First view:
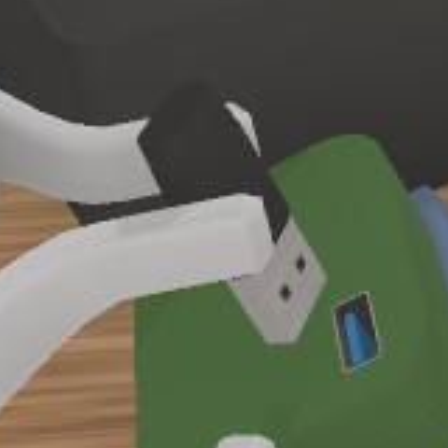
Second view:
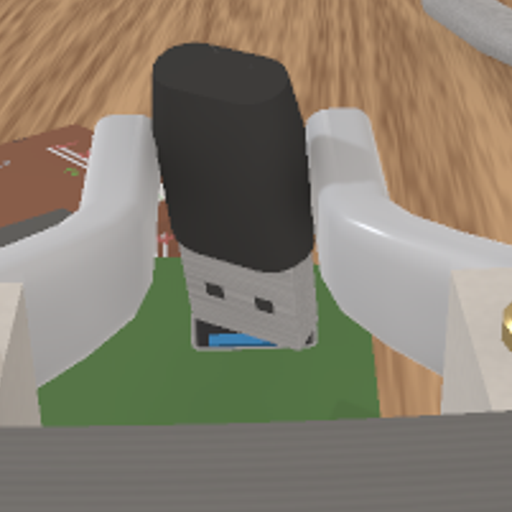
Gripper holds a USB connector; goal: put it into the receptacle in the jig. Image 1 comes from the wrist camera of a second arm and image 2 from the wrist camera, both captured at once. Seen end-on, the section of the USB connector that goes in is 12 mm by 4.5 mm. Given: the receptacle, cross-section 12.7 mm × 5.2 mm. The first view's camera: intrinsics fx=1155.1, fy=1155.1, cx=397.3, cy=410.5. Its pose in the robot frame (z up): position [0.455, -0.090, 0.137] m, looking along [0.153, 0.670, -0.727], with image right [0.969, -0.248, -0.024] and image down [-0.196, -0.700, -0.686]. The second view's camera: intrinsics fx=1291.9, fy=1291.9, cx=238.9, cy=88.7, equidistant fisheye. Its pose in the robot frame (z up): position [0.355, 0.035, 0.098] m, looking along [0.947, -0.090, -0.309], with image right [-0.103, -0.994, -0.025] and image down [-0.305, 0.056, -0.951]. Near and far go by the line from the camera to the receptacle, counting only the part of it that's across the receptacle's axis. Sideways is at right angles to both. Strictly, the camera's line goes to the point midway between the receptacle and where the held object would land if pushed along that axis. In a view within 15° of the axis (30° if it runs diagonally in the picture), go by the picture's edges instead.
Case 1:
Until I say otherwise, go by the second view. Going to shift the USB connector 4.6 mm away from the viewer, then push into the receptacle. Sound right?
Not yet. Tilt the USB connector's tail end 5° to the right and 4° toward the viewer, pivoting on its tip. Twist it 28° anticlockwise, as seen from its tail end. Then make that move, and push it straight in.

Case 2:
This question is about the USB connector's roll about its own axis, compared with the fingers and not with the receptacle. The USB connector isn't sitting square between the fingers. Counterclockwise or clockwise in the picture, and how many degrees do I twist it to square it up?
Counterclockwise, 28°

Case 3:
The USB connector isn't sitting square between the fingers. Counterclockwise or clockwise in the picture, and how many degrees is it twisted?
Clockwise, 28°
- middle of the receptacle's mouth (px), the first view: (356, 331)
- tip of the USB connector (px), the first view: (298, 311)
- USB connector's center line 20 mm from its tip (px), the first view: (223, 192)
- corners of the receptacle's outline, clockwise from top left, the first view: (333, 308), (366, 292), (380, 355), (345, 371)
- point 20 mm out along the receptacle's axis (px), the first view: (280, 230)
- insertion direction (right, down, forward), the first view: [0.44, 0.57, 0.70]
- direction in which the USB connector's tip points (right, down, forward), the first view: [0.39, 0.65, 0.65]
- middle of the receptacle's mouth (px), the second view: (254, 327)
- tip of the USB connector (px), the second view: (255, 319)
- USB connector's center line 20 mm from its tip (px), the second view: (234, 174)
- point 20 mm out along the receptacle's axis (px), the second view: (252, 201)
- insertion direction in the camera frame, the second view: [0.02, 0.73, 0.68]
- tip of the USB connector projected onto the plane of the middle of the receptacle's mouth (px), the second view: (255, 362)
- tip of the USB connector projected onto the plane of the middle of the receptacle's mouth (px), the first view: (326, 345)
